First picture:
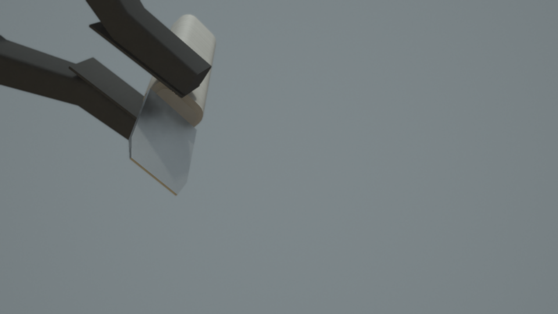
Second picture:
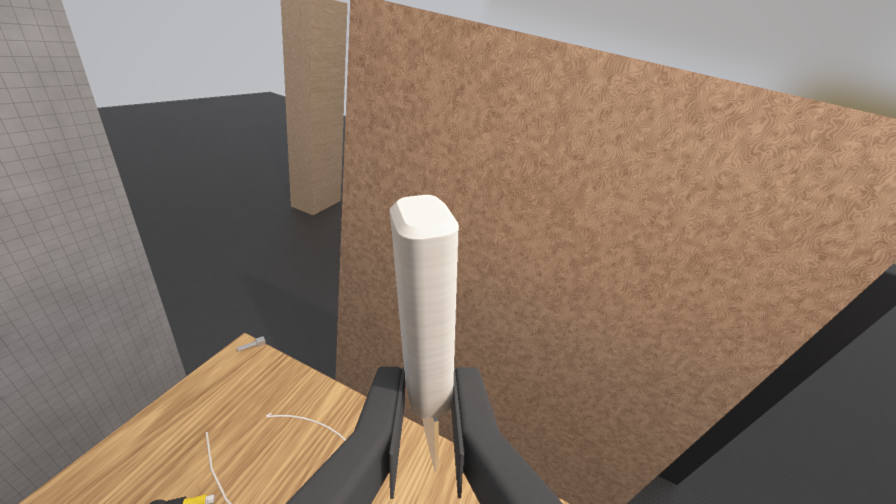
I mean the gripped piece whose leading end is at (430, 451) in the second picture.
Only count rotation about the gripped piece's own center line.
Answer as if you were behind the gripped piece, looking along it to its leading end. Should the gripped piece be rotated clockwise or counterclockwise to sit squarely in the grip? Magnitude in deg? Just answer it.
clockwise, 15°
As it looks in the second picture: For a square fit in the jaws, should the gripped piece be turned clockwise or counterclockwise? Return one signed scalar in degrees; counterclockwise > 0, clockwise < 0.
-15
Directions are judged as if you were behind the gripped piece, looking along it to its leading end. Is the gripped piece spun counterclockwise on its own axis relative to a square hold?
yes
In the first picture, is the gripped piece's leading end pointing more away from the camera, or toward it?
toward
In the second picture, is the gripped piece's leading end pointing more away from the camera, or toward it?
away
